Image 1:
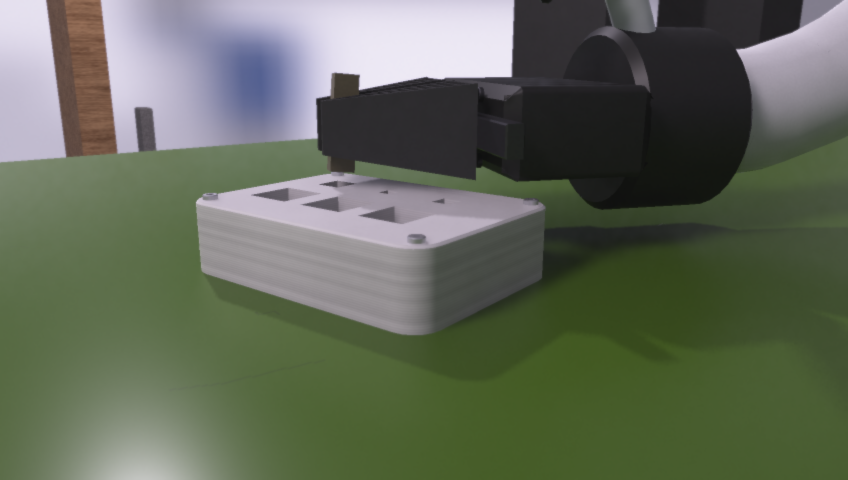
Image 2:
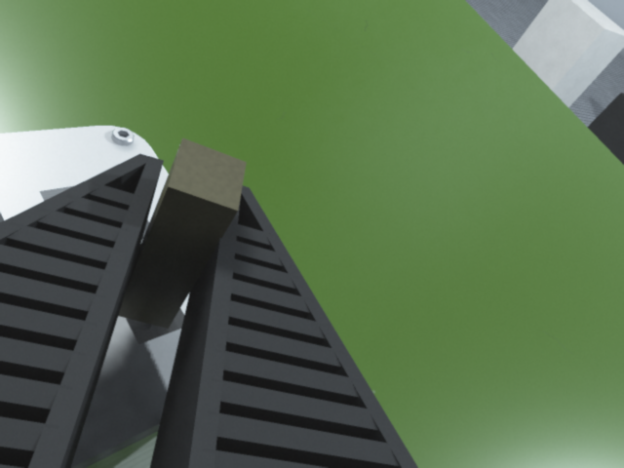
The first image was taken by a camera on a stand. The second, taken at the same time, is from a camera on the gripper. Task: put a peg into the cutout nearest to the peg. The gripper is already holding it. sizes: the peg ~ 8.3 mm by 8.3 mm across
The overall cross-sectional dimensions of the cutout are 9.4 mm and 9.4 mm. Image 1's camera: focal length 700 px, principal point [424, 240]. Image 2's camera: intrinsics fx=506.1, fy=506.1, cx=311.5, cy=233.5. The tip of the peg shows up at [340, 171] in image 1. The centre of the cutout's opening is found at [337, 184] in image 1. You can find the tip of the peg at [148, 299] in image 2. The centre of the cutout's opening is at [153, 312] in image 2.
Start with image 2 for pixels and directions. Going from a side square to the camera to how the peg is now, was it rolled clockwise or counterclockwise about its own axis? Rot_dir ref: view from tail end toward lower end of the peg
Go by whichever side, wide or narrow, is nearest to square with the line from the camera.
Counterclockwise
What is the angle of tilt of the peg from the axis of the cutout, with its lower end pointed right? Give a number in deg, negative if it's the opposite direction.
-4
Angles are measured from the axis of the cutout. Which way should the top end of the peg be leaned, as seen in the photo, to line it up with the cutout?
Left
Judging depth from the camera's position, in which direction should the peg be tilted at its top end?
Away from the camera's position
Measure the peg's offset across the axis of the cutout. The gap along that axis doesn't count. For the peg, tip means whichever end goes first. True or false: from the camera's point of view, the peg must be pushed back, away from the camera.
True
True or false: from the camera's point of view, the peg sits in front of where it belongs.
True
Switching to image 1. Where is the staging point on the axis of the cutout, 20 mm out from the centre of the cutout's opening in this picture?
[335, 125]
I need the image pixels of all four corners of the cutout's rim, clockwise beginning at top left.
[317, 184], [337, 180], [356, 183], [337, 187]
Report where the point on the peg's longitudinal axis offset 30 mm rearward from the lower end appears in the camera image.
[345, 81]
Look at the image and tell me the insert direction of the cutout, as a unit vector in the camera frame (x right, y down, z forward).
[0.00, 0.97, 0.26]
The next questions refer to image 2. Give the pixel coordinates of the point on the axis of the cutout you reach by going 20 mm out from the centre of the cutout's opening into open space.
[178, 238]
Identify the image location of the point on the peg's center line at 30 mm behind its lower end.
[203, 186]
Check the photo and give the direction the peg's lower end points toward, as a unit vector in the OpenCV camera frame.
[-0.45, 0.55, 0.70]
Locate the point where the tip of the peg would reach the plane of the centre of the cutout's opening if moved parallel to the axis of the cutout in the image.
[143, 315]
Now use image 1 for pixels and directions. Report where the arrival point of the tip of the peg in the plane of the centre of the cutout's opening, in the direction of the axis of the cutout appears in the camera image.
[341, 184]
